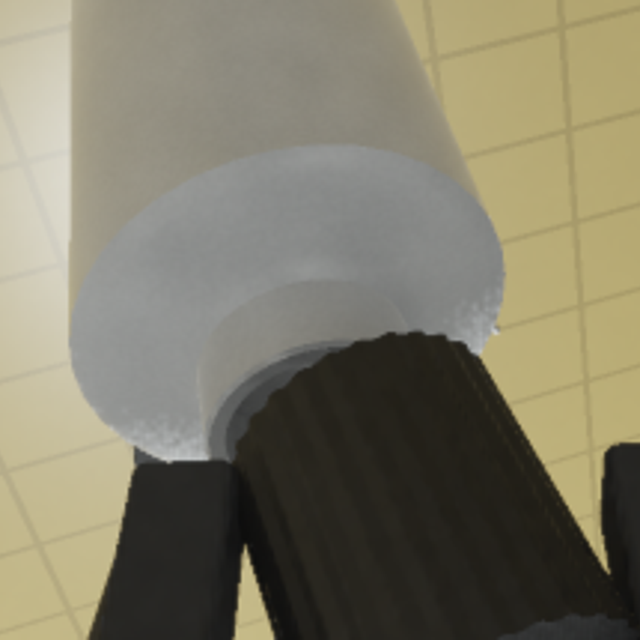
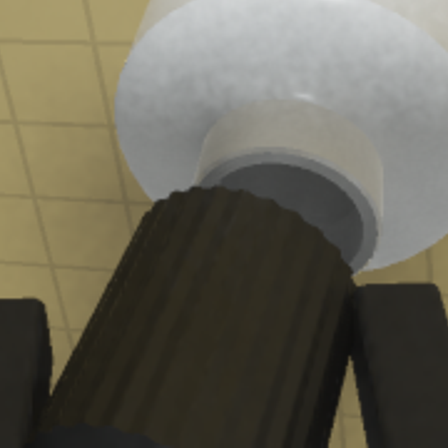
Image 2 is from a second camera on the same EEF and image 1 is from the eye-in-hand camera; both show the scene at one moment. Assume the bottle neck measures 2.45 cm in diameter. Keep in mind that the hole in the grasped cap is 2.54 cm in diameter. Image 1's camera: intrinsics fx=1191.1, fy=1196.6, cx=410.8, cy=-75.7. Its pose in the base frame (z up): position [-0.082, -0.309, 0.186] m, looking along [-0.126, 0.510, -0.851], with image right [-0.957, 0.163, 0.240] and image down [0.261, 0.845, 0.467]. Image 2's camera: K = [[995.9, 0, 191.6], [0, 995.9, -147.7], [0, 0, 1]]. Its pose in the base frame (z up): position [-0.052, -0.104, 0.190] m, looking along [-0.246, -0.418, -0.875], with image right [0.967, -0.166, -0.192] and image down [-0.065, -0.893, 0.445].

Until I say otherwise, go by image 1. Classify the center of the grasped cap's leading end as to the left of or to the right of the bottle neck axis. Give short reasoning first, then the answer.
Leading end at [364, 439], bottle neck at [318, 426]
Gap along the axis ≈ 5.7 mm
Pushed straight on, it lands at [353, 395]
Its miss has a component of 41.1 px to the right
Scale that way ≈ 9.43 px/mm
Offset = 41.1 / 9.43 = 4.4 mm
Answer: right

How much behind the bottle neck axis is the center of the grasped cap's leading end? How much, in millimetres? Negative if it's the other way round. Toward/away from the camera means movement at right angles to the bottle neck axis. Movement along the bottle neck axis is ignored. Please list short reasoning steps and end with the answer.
Image 1: leading end at [364, 439], bottle neck at [318, 426]
Image 2: leading end at [244, 276], bottle neck at [283, 223]
Let g be the gap along the axis, d the offset away from image 1's camera, and s the offset to the right in image 1
s ≈ 4.4 mm
In image 1 it looks 2.4 mm out along the axis: 0.78 g + 0.62 d - 0.01 s = 2.4
In image 2 it looks 6.9 mm out along the axis: 0.73 g - 0.67 d + 0.12 s = 6.9
Solving: g = 5.7 mm, d = -3.3 mm
Answer: -3.3

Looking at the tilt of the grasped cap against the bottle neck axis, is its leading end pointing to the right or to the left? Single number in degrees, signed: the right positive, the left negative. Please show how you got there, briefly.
Leading end at [364, 439]
20 mm back along its center line: [443, 617]
If it were straight, that would be at [410, 628]
The difference has a component of 34.8 px to the right
At about 11.35 px/mm, that's 34.8 / 11.35 = 3.1 mm
Its tail end leans asin(3.1 / 20) = 9° that way, so its leading end points to the left
Answer: -9

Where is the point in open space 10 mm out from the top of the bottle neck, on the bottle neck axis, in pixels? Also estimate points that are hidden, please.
[335, 508]

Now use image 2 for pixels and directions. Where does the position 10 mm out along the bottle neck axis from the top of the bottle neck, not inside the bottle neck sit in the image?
[273, 289]

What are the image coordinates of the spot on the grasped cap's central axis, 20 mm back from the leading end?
[188, 424]

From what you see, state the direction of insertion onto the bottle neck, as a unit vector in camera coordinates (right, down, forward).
[0.19, -0.45, 0.87]

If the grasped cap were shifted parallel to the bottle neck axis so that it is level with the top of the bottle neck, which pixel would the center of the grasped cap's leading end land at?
[251, 240]

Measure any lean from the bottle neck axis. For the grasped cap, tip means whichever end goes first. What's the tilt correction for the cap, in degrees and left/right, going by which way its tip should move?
9° left

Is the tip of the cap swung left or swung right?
It's swung right.
